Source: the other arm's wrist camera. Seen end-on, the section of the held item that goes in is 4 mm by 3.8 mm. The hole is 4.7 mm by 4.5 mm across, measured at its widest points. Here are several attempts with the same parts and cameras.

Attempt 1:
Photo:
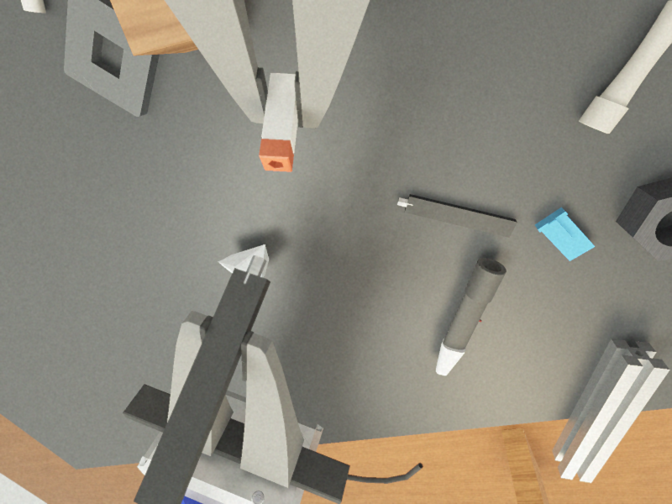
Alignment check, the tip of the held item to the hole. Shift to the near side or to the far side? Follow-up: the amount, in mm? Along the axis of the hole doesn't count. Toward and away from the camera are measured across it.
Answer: 1 mm to the far side

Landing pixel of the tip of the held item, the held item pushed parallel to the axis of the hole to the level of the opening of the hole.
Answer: [272, 162]

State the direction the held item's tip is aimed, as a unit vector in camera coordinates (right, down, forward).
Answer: [0.33, -0.91, 0.23]

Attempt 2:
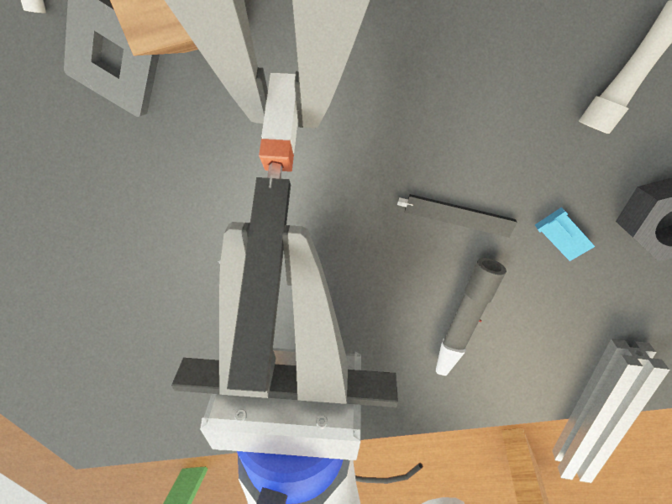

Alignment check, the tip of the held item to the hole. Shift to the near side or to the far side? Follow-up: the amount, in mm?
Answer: 0 mm

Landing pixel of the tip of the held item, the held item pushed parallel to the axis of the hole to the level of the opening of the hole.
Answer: [276, 164]

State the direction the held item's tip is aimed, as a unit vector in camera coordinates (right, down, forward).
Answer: [0.07, -0.96, 0.25]

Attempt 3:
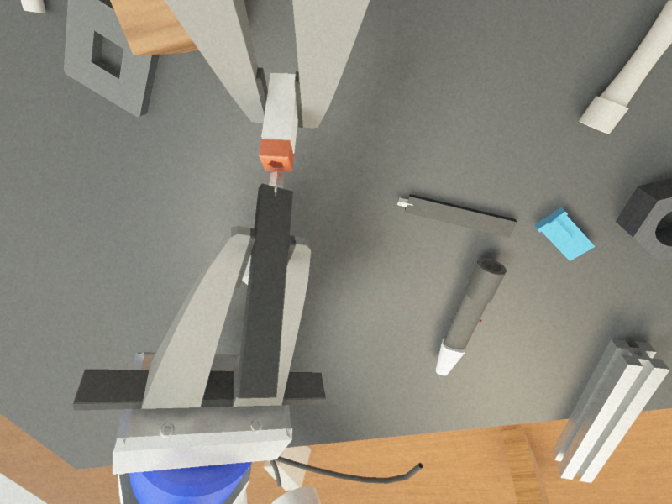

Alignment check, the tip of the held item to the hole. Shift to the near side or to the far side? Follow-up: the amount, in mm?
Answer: 2 mm to the near side

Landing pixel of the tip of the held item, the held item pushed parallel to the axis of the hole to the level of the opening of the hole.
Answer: [278, 168]

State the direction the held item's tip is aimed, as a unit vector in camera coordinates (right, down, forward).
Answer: [0.04, -0.96, 0.28]

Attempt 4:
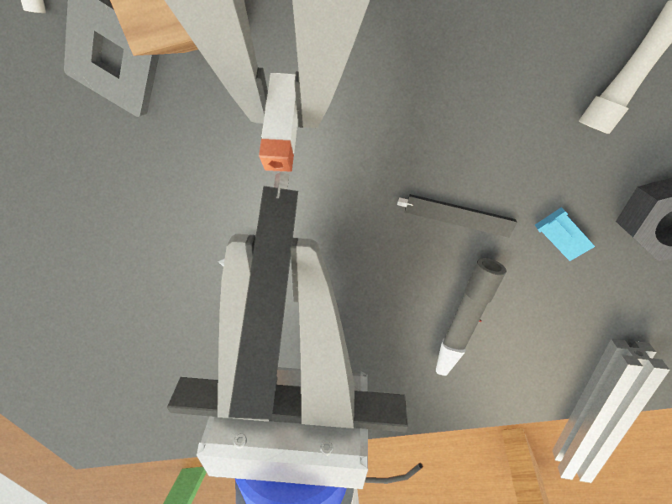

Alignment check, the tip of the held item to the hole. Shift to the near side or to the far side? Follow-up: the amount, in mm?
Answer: 4 mm to the far side

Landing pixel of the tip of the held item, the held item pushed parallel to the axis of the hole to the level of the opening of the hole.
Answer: [285, 158]

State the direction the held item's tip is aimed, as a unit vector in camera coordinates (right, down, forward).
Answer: [0.07, -0.95, 0.29]

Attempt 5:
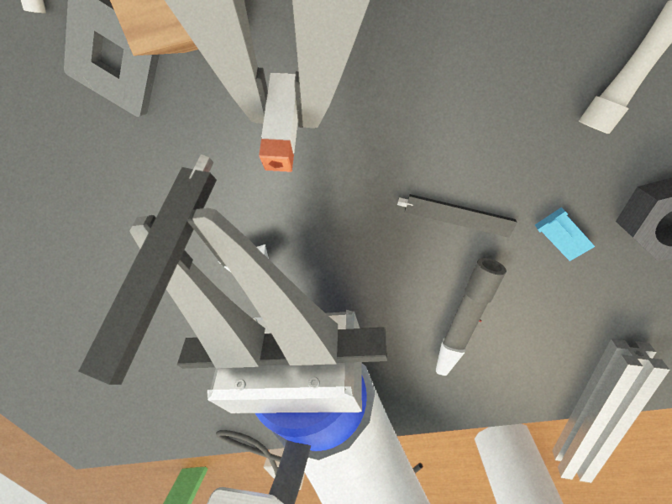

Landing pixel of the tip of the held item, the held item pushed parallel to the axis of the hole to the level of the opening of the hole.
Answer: [207, 155]

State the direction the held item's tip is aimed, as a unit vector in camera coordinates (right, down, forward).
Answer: [0.30, -0.91, 0.28]

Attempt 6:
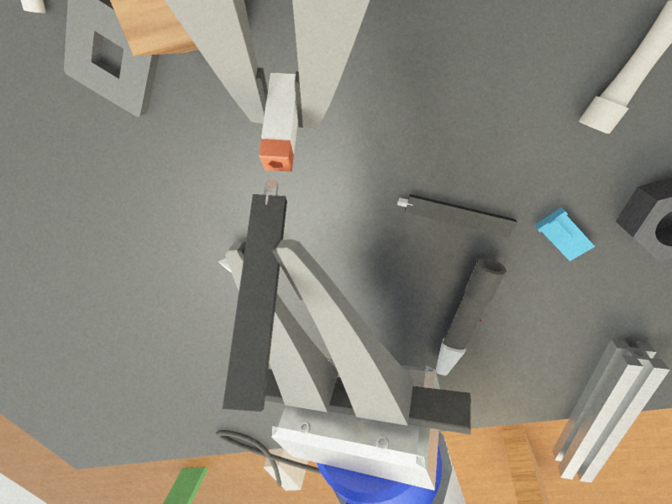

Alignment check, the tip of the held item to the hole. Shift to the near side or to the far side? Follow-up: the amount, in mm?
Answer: 1 mm to the near side

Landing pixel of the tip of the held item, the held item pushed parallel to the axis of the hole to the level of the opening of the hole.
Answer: [274, 166]

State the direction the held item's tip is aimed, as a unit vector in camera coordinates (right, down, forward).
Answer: [0.07, -0.96, 0.25]

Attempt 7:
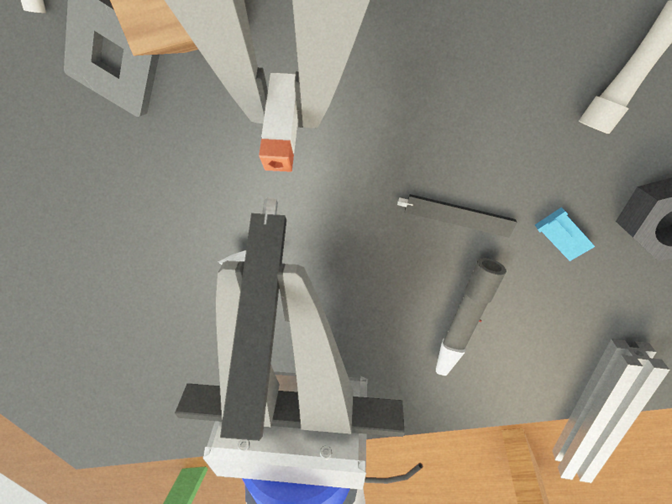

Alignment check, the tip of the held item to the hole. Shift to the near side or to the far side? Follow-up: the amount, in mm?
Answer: 0 mm

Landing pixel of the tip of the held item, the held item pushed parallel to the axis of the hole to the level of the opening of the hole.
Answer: [275, 165]

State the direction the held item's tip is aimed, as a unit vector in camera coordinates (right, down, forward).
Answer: [0.07, -0.97, 0.25]

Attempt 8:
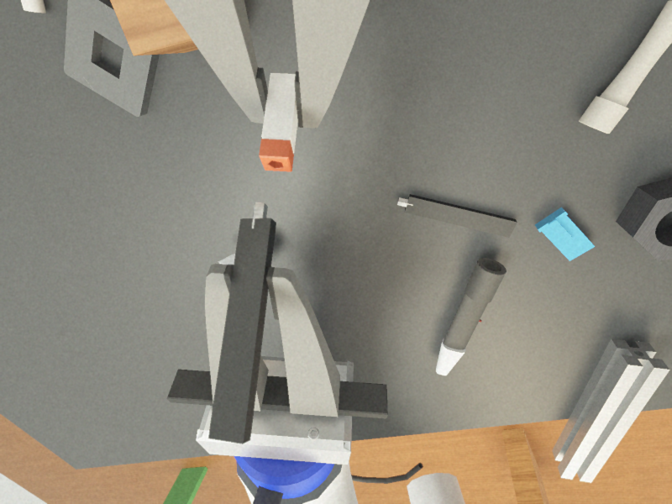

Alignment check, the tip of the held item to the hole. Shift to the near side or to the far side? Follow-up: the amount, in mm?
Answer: 2 mm to the near side

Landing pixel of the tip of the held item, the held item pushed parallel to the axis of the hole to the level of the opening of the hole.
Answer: [265, 166]

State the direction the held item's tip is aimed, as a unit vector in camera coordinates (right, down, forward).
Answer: [0.07, -0.96, 0.25]
